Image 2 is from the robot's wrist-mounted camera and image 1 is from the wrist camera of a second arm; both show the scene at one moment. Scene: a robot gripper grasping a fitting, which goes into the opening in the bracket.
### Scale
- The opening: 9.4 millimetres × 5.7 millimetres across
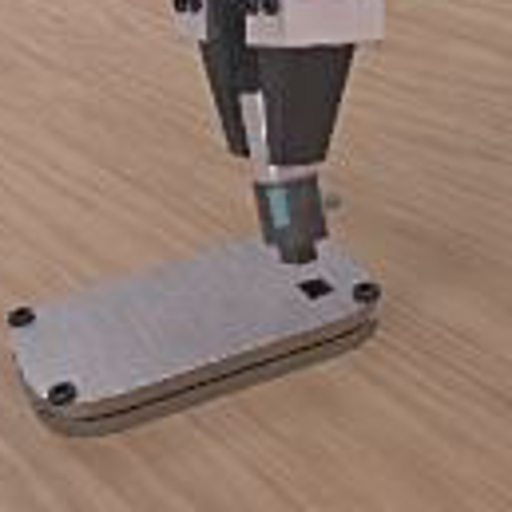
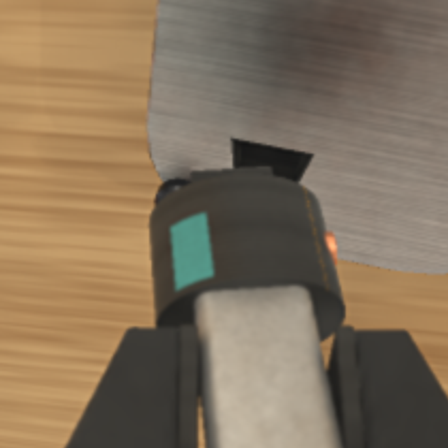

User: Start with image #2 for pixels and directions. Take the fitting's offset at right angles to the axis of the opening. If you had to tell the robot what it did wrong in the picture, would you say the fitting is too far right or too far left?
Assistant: I'd say it's too far left.

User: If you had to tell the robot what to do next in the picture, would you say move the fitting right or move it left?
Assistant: I'd say move it right.

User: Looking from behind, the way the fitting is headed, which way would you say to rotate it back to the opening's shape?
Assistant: Clockwise.

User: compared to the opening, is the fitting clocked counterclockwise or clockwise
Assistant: counterclockwise

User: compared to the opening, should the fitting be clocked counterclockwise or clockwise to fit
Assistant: clockwise

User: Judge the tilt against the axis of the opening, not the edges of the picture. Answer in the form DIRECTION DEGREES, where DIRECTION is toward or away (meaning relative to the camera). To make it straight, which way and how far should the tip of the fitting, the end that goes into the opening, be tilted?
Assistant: away 2

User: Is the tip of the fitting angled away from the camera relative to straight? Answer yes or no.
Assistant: no

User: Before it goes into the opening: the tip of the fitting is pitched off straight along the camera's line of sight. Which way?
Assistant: Toward the lens

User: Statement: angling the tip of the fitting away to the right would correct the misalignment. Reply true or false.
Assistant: true

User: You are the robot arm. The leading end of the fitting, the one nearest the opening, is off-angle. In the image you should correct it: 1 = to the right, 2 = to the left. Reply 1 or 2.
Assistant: 1

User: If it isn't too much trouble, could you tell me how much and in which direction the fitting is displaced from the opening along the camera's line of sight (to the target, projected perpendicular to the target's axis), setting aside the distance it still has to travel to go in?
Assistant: 4.1 mm toward the camera
